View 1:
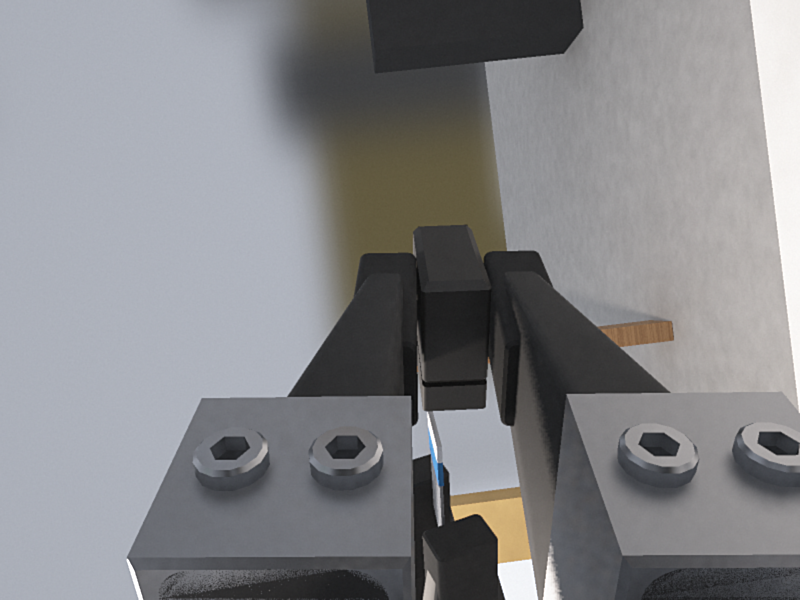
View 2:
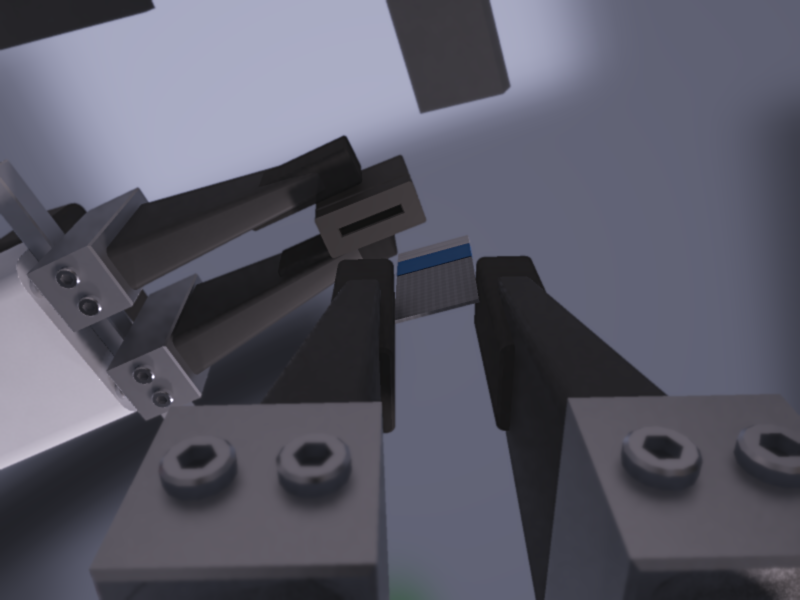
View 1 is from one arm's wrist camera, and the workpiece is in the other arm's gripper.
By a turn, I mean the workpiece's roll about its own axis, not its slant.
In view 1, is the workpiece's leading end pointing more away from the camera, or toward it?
toward
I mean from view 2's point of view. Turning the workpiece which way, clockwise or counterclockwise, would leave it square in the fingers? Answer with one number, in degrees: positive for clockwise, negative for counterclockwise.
+16
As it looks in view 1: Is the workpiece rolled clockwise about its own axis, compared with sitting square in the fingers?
yes
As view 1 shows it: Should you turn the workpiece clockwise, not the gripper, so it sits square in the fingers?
no
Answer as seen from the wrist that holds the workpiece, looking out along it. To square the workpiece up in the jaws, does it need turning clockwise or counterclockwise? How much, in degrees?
16 deg clockwise
